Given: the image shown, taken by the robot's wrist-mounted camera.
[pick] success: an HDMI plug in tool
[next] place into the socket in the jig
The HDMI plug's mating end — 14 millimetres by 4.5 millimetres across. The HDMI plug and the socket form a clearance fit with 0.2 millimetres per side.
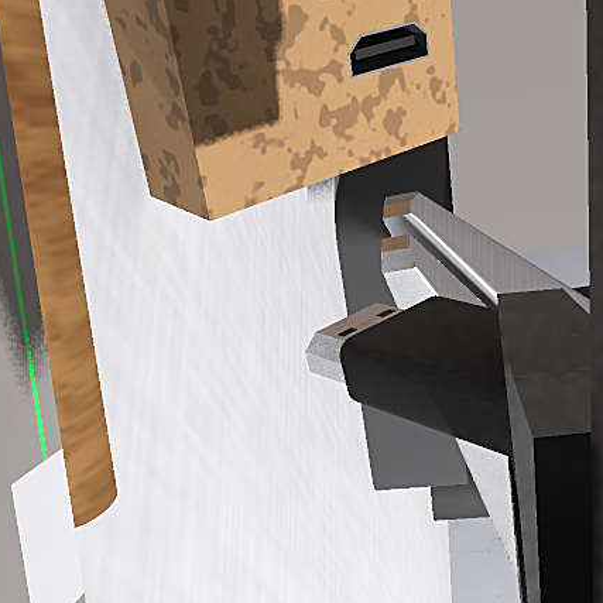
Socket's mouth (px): x=389, y=47
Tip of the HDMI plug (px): x=349, y=332
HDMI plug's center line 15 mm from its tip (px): x=428, y=356
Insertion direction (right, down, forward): [-0.76, -0.31, 0.58]
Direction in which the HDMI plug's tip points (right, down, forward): [-0.74, -0.19, 0.64]
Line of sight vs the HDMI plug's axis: 39 degrees
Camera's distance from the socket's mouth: 15.6 cm
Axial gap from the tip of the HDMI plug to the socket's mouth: 21.9 mm
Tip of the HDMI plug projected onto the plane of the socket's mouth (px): x=247, y=285
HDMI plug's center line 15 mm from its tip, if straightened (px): x=431, y=370
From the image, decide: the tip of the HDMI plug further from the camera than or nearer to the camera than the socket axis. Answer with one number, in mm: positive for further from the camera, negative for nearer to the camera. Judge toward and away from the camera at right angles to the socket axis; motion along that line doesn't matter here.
-12.1
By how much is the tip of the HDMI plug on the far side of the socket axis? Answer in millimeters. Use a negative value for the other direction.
-12.1
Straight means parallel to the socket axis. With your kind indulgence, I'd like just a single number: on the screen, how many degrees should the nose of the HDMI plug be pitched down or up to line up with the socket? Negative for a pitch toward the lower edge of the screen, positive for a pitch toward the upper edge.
+6°
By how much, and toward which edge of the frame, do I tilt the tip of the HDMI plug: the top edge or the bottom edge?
6° toward the top edge
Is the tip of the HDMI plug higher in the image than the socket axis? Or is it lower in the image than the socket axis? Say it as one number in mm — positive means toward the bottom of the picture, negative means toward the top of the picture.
37.9
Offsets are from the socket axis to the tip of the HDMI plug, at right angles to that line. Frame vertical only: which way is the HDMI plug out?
Toward the bottom
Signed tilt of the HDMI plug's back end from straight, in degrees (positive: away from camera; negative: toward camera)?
-4°
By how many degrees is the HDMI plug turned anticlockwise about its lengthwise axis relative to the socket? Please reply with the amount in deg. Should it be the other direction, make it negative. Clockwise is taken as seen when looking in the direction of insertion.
0
